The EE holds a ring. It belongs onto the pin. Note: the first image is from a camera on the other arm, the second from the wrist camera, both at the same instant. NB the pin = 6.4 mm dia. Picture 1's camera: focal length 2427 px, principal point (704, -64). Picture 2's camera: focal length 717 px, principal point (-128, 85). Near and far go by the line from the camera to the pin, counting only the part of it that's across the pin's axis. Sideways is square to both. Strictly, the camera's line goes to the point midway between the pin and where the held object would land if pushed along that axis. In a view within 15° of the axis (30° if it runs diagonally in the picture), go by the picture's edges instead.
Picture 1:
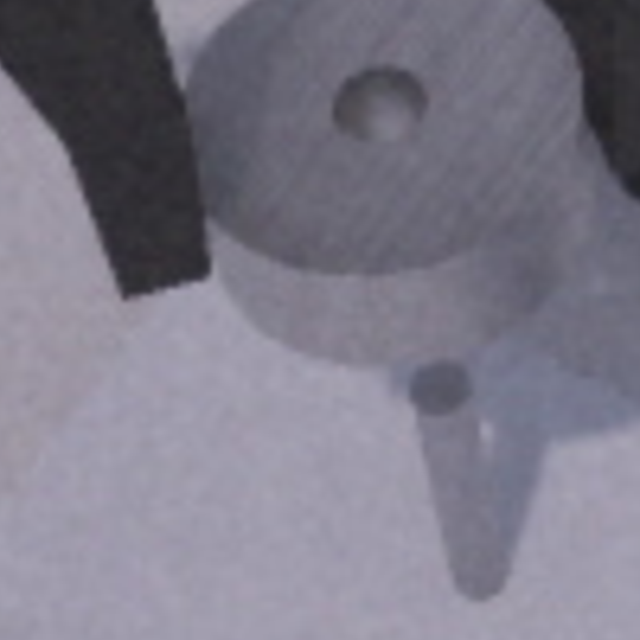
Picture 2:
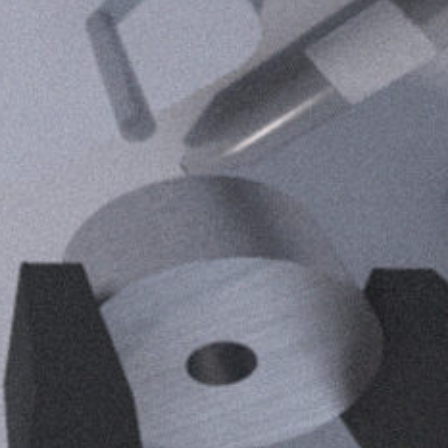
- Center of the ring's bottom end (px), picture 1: (400, 202)
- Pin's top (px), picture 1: (440, 389)
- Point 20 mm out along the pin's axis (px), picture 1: (417, 282)
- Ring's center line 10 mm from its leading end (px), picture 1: (387, 137)
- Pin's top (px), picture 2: (137, 128)
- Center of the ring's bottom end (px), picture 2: (188, 273)
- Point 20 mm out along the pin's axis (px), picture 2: (164, 201)
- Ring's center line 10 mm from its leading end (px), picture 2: (209, 332)
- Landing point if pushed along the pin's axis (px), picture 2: (136, 131)
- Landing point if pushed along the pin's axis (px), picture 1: (441, 395)

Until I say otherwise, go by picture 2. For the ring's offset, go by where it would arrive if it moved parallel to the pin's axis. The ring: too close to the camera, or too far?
Too far

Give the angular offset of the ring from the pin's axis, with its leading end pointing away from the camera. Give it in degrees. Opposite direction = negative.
0

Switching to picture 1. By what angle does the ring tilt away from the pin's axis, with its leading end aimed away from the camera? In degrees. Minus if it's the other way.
0
